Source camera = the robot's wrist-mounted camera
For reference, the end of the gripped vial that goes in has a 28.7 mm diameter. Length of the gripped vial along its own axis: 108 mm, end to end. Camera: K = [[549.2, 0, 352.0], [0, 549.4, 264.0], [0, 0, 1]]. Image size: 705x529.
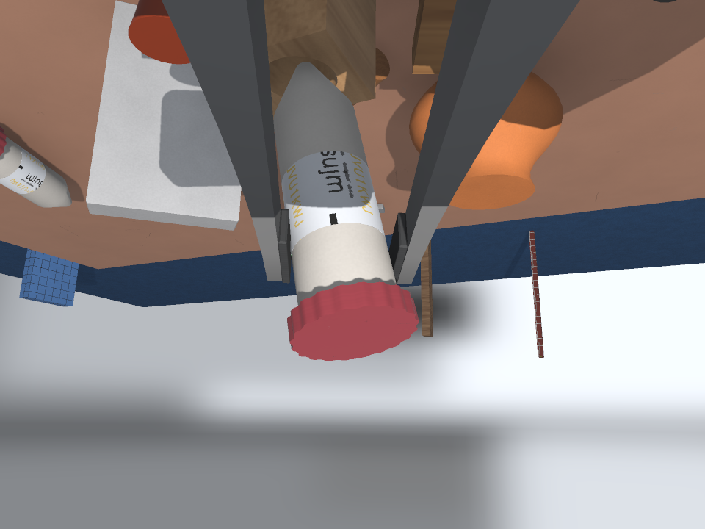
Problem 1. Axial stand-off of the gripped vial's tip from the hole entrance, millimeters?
2.2 mm

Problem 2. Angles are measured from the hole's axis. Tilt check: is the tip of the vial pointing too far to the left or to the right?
left

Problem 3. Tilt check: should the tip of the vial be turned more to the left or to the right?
right

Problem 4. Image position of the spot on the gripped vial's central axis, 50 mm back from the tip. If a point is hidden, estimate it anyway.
(324, 173)

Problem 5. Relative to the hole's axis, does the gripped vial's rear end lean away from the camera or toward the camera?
Toward

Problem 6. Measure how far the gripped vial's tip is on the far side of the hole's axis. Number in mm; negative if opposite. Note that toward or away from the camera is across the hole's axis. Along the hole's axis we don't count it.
-9.9

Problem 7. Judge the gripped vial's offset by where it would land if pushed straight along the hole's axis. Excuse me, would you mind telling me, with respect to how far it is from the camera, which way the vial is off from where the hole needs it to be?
Too near the camera

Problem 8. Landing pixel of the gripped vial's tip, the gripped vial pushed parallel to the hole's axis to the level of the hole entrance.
(305, 64)

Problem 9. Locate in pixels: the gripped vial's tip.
(305, 69)

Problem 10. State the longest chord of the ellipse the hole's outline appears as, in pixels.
75 px

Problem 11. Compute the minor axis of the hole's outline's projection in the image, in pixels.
43 px

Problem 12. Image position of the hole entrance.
(299, 79)

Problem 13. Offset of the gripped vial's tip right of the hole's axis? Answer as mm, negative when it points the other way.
+1.8

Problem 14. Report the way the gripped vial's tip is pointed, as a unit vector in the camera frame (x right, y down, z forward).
[-0.17, -0.85, 0.50]

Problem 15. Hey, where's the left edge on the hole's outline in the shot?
(262, 76)

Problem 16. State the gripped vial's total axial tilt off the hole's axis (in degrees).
18.4 degrees
